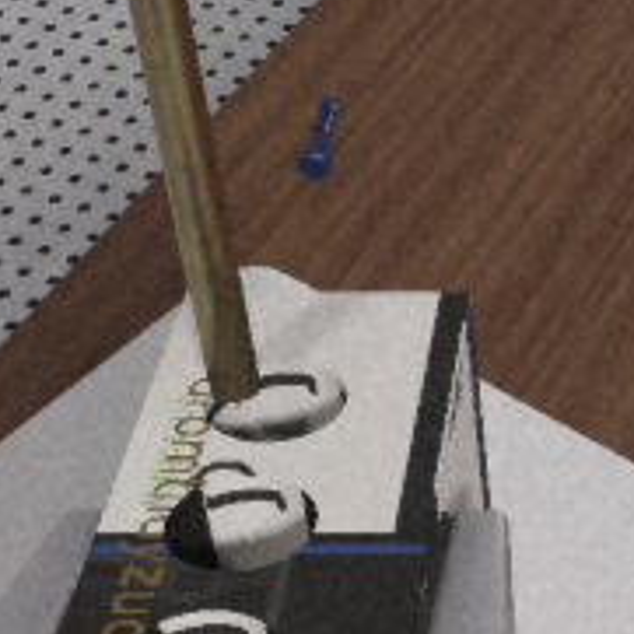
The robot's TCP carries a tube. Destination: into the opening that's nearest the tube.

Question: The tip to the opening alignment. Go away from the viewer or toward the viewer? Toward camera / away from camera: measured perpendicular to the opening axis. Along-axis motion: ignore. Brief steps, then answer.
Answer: Tip at (236, 388), opening at (276, 400)
Gap along the axis ≈ 0.1 mm
Pushed straight in, it lands at (236, 390)
Its miss has a component of 16.5 px away from the viewer
Scale that way ≈ 6.98 px/mm
Offset = 16.5 / 6.98 = 2.4 mm
So: Toward

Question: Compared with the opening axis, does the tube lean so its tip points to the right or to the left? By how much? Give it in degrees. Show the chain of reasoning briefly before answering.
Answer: Tip at (236, 388)
20 mm back along its center line: (190, 161)
If it were straight, that would be at (190, 161)
The difference has a component of 0.0 px to the right
At about 13.94 px/mm, that's 0.0 / 13.94 = 0.0 mm
Its rear end leans asin(0.0 / 20) = 0° that way
So: 0°
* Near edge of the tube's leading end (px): (238, 402)
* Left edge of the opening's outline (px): (204, 412)
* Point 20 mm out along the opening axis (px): (233, 173)
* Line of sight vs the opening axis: 56°
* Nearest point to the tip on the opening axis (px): (275, 399)
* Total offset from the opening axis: 3.7 mm
